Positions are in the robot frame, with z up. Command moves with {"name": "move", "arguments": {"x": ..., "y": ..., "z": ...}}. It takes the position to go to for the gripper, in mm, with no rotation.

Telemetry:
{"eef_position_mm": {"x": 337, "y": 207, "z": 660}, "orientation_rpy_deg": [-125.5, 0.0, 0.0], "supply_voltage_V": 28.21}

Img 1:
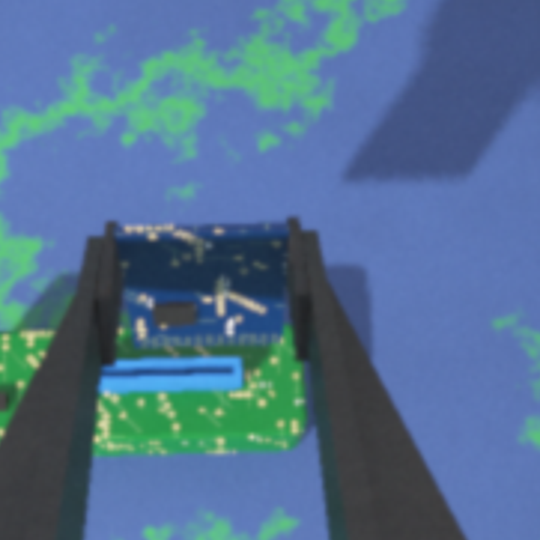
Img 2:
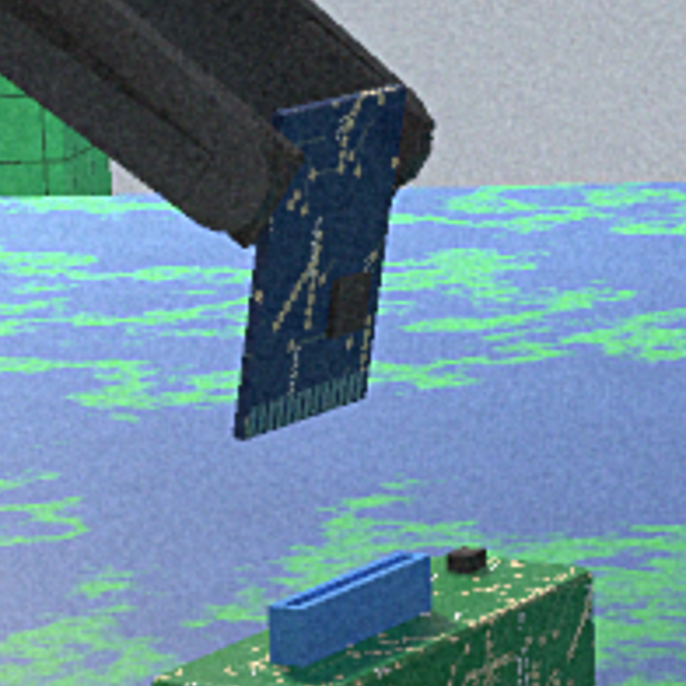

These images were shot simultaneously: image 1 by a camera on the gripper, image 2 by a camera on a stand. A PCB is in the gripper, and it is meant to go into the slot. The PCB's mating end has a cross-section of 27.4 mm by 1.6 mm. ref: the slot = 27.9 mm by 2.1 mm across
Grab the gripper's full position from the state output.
{"x": 337, "y": 207, "z": 660}
